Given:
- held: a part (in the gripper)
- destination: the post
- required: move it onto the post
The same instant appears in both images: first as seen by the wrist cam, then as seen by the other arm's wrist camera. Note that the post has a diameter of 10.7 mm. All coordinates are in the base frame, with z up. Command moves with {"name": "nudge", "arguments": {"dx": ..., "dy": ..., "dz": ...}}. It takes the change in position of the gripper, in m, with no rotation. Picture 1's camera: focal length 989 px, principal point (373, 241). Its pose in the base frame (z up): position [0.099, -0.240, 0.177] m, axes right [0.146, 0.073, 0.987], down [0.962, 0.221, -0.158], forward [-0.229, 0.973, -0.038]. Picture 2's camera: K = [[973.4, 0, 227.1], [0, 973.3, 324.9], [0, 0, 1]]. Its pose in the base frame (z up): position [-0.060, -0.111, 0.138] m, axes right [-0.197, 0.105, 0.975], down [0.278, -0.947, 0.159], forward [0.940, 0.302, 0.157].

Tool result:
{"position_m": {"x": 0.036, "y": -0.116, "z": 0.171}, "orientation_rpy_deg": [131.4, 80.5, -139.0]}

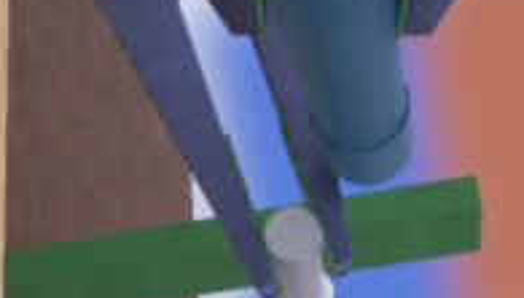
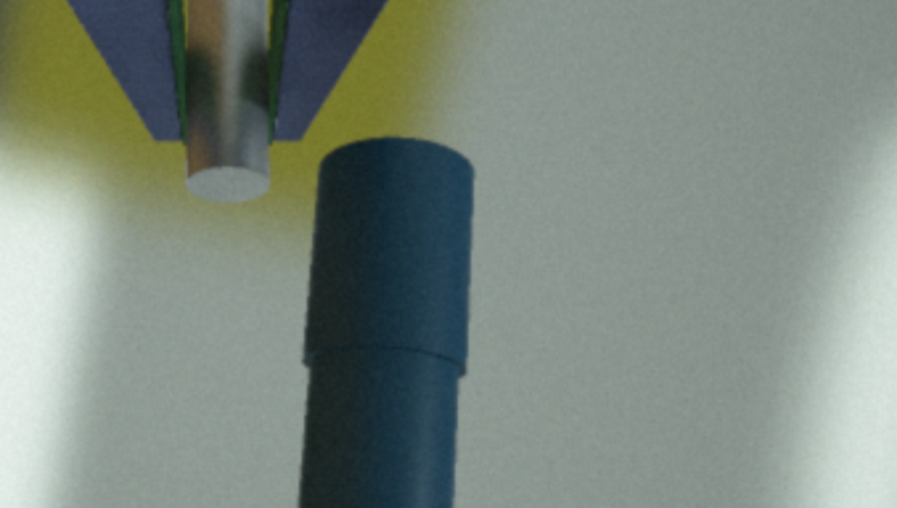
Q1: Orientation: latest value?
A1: [131.4, 80.5, -139.0]
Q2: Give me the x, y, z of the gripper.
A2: {"x": 0.036, "y": -0.116, "z": 0.171}
